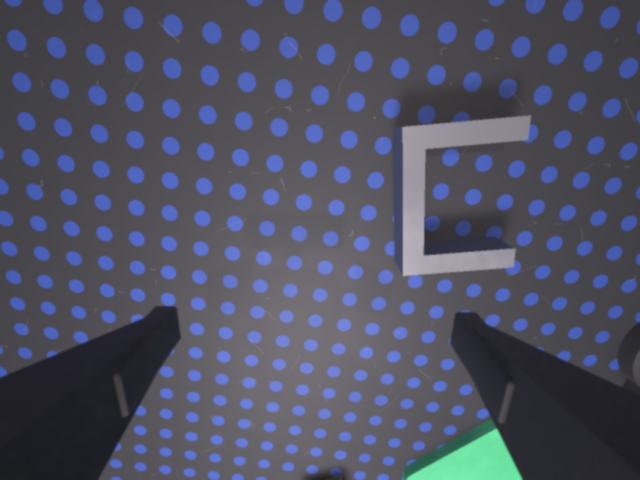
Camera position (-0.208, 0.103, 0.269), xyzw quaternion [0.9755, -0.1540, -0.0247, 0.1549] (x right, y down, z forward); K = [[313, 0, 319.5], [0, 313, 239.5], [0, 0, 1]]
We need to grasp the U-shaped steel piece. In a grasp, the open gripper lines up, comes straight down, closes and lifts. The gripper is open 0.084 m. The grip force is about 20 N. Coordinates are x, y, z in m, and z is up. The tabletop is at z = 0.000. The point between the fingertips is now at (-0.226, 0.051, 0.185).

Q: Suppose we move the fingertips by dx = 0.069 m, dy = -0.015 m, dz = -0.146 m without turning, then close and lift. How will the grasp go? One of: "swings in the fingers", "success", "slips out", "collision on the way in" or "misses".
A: misses

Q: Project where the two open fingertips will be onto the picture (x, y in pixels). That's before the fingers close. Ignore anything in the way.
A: (356, 204) and (469, 207)

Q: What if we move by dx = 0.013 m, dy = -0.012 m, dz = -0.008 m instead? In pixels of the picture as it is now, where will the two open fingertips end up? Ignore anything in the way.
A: (240, 326) and (486, 331)

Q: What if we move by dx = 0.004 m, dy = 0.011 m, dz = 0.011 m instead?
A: (156, 307) and (475, 314)

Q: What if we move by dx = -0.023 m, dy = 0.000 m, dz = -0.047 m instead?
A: (177, 279) and (360, 282)

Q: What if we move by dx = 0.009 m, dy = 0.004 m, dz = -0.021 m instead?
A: (223, 275) and (452, 279)
